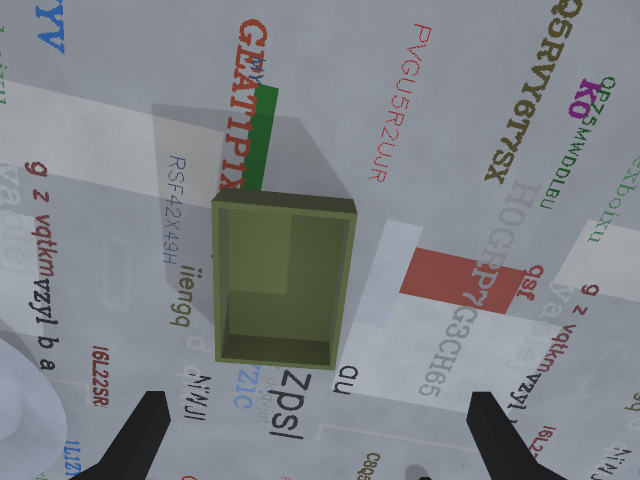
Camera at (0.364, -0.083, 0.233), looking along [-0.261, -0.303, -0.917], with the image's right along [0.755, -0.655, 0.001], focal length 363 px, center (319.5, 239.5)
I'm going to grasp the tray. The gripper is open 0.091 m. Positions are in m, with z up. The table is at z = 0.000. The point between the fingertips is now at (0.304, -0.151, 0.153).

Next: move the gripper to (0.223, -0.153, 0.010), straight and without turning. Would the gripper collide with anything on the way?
No

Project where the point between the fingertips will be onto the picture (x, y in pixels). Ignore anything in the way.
(236, 300)

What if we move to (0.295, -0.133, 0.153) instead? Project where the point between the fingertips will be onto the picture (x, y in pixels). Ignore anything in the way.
(253, 388)

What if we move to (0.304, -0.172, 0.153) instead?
(362, 443)

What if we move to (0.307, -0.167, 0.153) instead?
(358, 432)

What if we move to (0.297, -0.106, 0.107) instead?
(229, 254)

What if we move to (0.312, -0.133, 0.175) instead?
(294, 427)

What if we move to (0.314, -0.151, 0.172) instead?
(348, 450)

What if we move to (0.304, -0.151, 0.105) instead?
(318, 313)

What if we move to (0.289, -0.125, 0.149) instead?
(223, 372)
